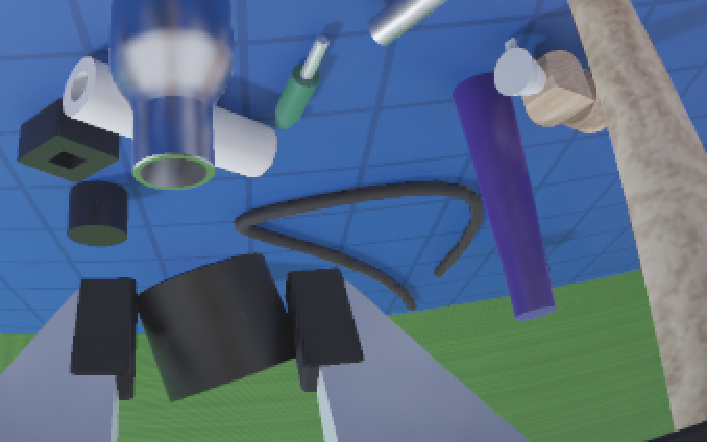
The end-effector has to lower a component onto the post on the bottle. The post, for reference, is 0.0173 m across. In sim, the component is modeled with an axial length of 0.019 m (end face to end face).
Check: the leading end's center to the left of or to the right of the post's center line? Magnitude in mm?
4 mm right
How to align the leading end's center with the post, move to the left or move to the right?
Left
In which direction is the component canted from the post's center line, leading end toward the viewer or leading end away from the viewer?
Toward
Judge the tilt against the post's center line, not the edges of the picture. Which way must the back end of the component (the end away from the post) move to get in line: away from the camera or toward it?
Toward it
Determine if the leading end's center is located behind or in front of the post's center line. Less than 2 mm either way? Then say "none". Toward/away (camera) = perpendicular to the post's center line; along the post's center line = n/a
In front
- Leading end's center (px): (199, 278)
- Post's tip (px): (173, 173)
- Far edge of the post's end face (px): (174, 190)
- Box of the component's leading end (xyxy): [133, 252, 263, 301]
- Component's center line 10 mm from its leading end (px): (219, 331)
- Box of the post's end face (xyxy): [132, 154, 215, 190]
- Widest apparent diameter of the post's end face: 83 px
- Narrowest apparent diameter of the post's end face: 36 px
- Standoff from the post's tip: 28 mm
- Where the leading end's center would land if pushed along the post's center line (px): (194, 138)
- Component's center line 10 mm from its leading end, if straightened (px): (201, 333)
